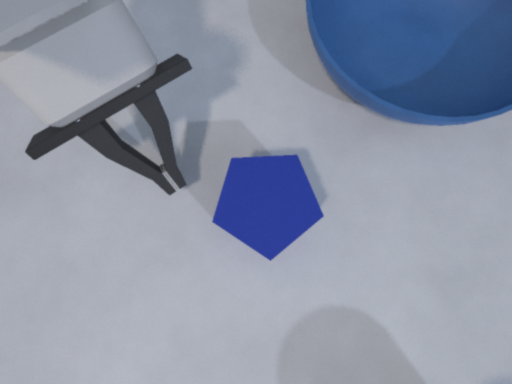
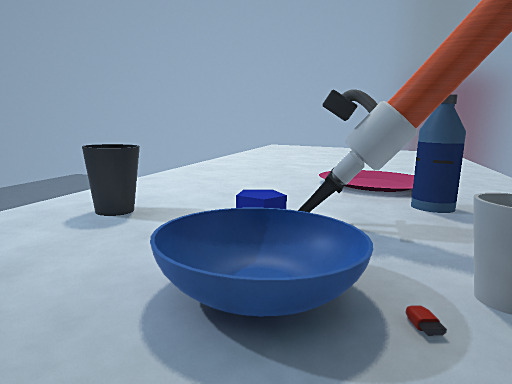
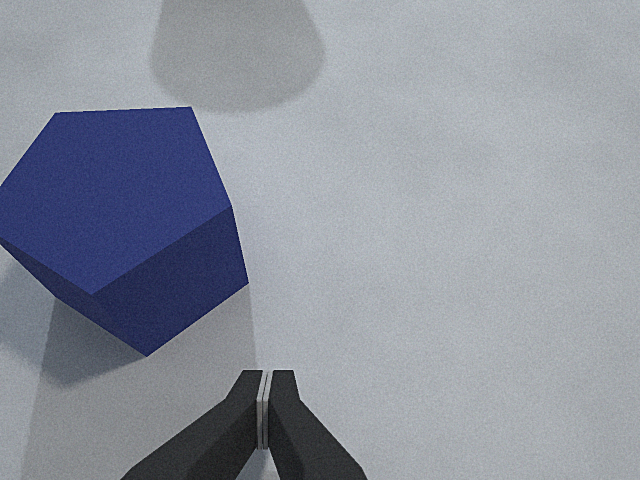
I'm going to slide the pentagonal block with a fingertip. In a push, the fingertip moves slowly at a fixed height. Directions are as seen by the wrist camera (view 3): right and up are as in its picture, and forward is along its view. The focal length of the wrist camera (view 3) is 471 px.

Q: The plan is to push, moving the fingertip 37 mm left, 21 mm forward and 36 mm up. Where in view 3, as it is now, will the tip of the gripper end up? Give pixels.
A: (157, 255)

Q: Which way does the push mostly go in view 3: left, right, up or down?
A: up

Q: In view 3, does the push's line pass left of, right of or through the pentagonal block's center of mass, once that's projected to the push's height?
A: Through it

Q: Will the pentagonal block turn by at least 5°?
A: No.
